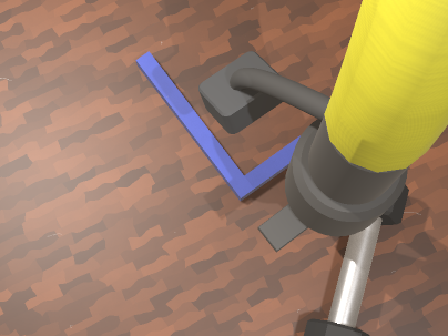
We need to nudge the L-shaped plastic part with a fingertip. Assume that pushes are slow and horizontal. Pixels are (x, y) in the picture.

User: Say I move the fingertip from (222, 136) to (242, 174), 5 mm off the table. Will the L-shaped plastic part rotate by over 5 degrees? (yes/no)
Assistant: no
